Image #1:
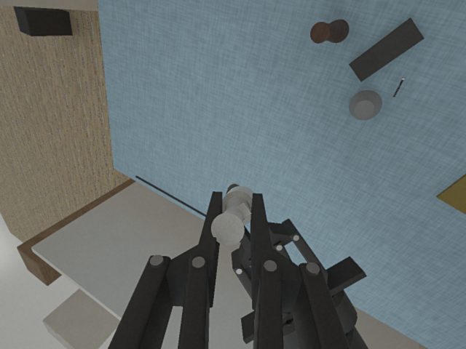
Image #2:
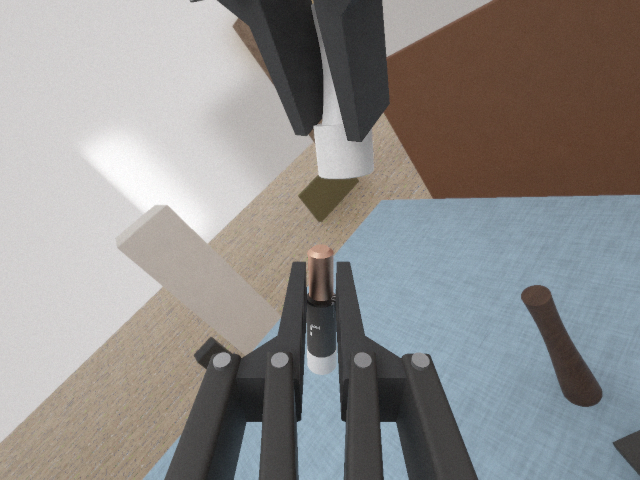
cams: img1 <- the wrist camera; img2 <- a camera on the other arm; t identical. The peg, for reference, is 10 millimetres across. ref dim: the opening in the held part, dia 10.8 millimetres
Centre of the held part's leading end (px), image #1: [241, 201]
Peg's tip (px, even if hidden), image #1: [232, 203]
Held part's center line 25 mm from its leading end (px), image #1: [235, 212]
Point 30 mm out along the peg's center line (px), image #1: [231, 215]
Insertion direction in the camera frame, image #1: [0.02, -0.11, 0.99]
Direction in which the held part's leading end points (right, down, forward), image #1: [0.14, -0.11, 0.98]
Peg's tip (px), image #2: [320, 248]
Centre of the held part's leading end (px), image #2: [346, 172]
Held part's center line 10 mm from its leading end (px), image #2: [343, 143]
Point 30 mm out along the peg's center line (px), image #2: [319, 171]
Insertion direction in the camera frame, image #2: [0.01, 0.90, 0.44]
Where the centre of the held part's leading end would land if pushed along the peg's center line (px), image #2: [344, 244]
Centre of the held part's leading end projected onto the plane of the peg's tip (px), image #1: [240, 192]

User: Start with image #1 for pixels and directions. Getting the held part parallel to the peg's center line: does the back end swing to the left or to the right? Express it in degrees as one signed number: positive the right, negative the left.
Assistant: 7

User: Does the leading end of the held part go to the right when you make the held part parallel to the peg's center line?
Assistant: No

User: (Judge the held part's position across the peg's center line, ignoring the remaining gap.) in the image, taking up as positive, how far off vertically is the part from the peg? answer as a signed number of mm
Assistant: +8.1 mm

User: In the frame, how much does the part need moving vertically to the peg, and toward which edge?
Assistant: 8.1 mm, toward the bottom edge
